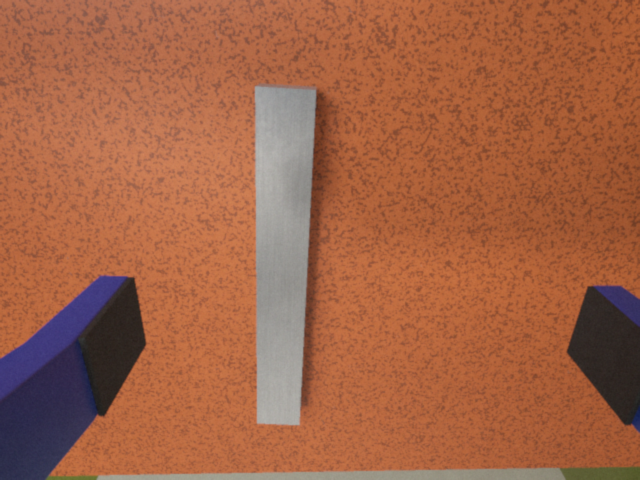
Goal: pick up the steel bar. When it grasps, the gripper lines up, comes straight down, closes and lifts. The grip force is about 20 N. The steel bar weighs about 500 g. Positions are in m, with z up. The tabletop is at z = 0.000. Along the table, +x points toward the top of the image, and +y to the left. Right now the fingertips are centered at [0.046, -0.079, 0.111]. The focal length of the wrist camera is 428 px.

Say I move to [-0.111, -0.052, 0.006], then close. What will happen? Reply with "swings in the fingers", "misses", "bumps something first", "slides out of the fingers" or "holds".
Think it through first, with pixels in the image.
Open fingertips: [207, 431] and [372, 434]
Their height above the table: 0.006 m
Way in: clear.
Between the pads: nothing. They close 0.007 m to the side of it.
Answer: misses

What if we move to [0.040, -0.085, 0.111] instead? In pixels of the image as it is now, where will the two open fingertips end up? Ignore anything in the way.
[168, 335] and [590, 343]

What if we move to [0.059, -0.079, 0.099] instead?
[151, 238] and [562, 246]

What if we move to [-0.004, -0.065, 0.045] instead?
[187, 321] and [425, 325]

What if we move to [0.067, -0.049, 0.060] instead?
[94, 166] and [408, 172]

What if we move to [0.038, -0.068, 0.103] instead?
[115, 321] and [507, 328]

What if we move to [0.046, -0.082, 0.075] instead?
[194, 245] and [520, 252]

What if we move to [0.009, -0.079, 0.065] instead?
[207, 325] and [481, 330]

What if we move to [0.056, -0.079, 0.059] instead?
[196, 197] and [497, 203]
